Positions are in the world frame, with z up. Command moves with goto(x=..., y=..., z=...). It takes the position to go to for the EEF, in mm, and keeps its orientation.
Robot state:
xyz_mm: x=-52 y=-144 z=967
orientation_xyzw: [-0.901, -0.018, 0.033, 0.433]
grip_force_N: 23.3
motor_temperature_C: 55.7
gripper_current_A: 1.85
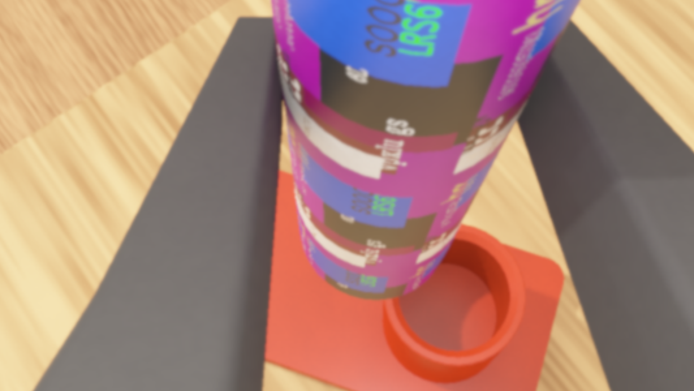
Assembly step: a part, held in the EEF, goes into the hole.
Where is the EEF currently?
x=-52 y=-144 z=967
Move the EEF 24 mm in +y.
goto(x=-52, y=-120, z=967)
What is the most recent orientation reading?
[-0.901, -0.018, 0.033, 0.433]
